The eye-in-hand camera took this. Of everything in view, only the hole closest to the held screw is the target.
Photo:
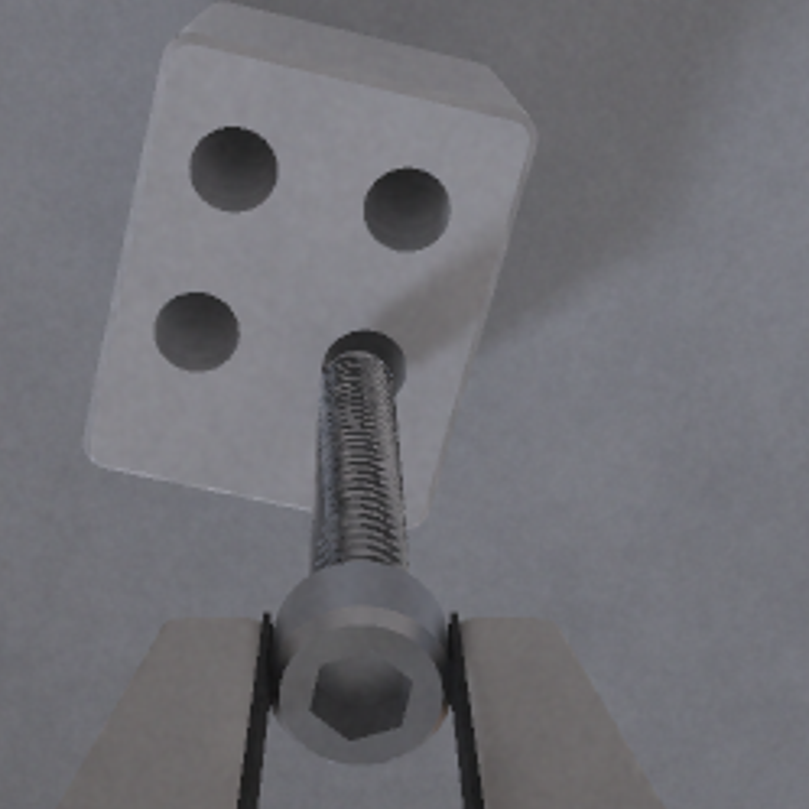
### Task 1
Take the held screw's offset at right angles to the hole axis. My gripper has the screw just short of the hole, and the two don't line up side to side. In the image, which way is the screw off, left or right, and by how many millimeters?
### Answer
Left, 1 mm
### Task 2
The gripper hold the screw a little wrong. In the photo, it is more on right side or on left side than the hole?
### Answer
Left side
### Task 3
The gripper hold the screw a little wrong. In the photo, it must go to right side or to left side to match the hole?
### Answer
Right side
